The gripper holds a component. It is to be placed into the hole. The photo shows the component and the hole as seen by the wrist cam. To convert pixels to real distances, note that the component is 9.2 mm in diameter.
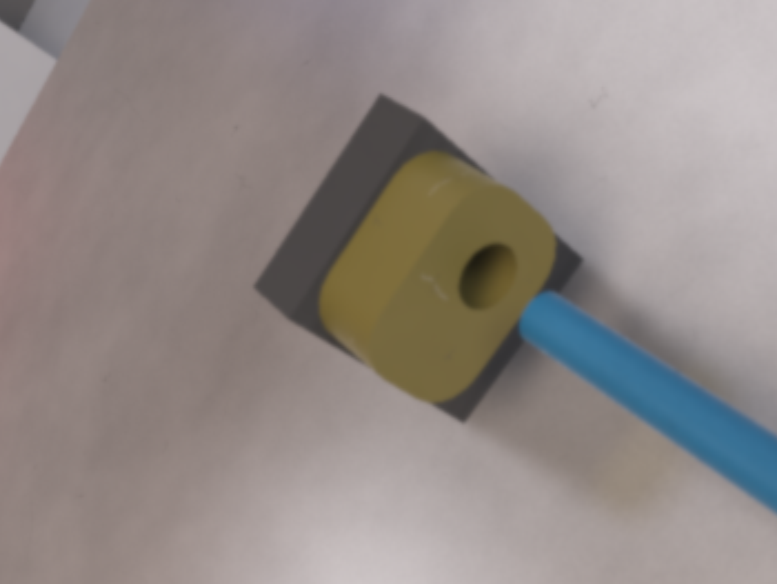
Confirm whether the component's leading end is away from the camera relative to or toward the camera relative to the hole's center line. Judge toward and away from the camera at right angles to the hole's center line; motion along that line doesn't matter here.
Away
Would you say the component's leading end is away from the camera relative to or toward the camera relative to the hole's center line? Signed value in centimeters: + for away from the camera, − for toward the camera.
0.6
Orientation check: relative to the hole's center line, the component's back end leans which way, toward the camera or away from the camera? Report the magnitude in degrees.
Away, 3.3°
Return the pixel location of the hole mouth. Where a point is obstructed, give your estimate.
(488, 277)
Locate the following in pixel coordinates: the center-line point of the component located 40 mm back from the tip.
(716, 434)
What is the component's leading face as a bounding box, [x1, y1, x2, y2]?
[519, 291, 562, 341]
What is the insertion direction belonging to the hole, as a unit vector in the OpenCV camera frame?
[-0.50, -0.54, 0.67]
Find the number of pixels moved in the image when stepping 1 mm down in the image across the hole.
6.0
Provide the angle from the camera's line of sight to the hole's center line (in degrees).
44.1°
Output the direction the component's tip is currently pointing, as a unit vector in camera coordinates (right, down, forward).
[-0.54, -0.55, 0.64]
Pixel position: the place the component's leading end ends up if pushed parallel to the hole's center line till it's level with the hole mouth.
(505, 292)
